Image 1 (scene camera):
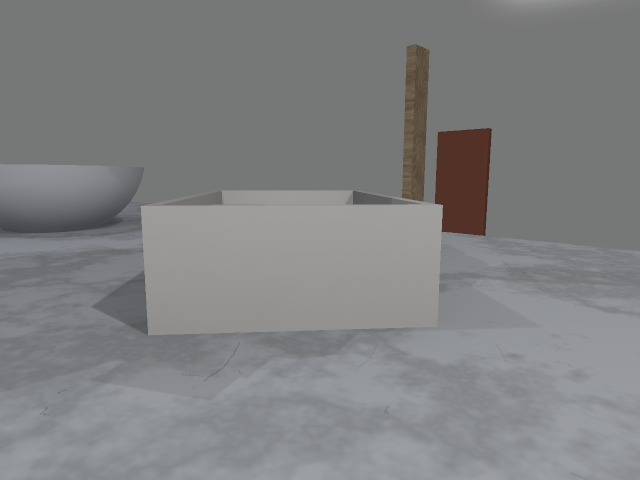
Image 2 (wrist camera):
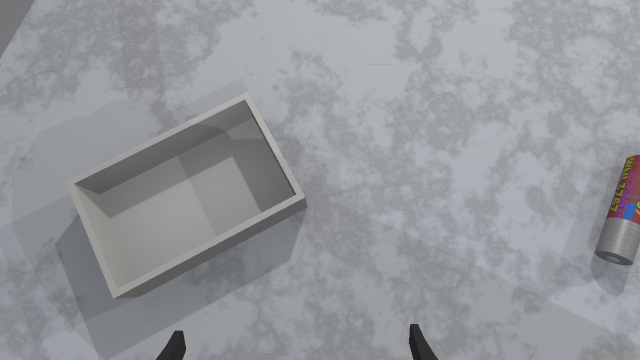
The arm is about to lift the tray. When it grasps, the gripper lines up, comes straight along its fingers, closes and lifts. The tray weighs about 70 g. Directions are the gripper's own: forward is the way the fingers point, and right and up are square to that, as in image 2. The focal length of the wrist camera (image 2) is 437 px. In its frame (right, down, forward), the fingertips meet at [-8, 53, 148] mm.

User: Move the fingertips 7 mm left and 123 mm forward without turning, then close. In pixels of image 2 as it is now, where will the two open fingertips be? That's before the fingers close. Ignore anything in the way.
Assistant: [231, 196] and [357, 193]

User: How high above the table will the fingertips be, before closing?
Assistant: 36 mm

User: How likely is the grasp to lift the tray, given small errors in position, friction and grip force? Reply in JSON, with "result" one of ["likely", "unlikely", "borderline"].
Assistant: {"result": "borderline"}

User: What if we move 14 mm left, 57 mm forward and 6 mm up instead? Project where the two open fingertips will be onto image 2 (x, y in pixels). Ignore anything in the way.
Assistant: [186, 241] and [353, 236]

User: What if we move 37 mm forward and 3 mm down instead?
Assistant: [210, 283] and [391, 278]
